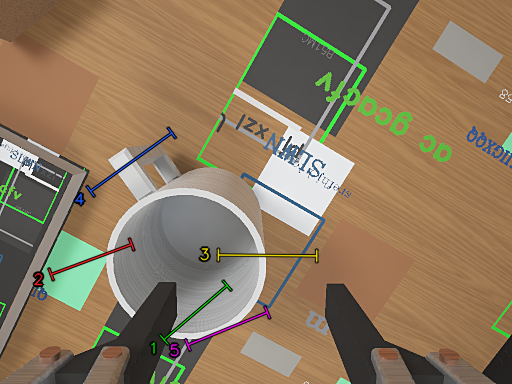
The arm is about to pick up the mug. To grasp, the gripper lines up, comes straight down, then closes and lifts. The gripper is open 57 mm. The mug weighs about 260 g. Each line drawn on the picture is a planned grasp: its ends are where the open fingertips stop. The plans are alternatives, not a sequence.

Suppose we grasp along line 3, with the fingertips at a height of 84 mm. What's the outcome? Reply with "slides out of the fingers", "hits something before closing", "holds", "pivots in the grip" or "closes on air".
holds

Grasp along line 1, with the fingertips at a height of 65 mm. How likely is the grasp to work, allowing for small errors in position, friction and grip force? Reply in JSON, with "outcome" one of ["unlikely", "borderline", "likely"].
{"outcome": "unlikely"}

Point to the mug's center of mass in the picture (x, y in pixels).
(197, 226)

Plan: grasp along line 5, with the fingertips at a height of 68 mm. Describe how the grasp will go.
The fingers miss it, and close on air.

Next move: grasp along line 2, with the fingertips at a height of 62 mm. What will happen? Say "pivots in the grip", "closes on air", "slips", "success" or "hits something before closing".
hits something before closing
